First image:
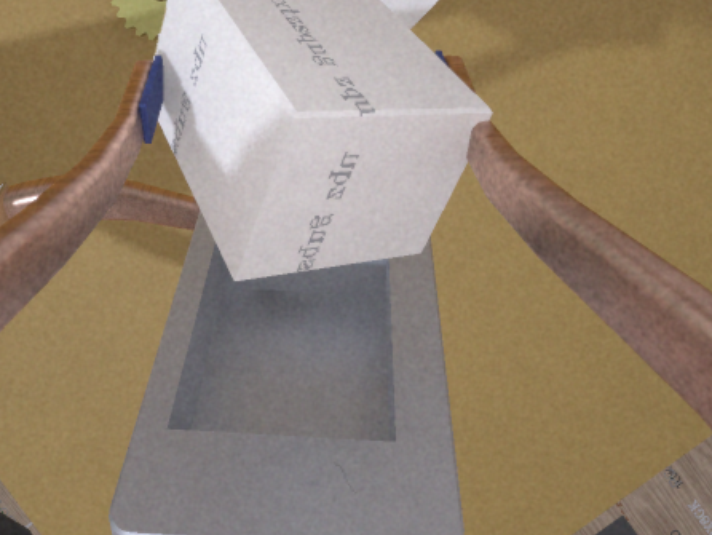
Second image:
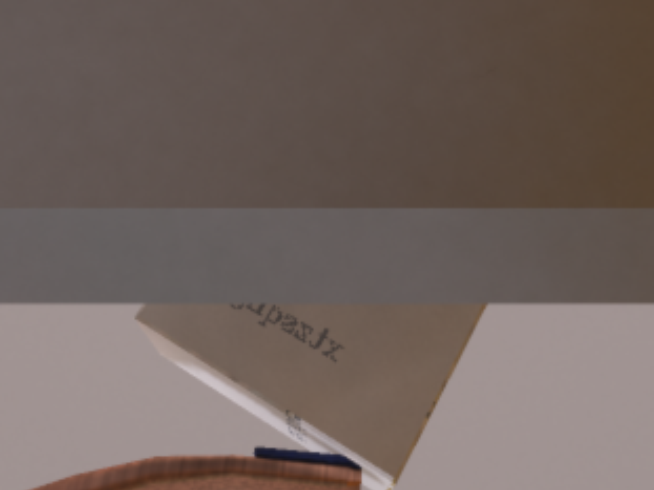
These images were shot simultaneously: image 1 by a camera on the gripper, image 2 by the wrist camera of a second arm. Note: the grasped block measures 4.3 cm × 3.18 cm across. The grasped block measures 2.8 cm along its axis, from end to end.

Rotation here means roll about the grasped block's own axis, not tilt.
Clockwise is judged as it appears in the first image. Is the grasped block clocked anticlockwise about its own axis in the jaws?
Yes

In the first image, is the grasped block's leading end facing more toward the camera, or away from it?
Away

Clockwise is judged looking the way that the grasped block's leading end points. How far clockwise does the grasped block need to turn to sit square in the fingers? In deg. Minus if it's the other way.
26
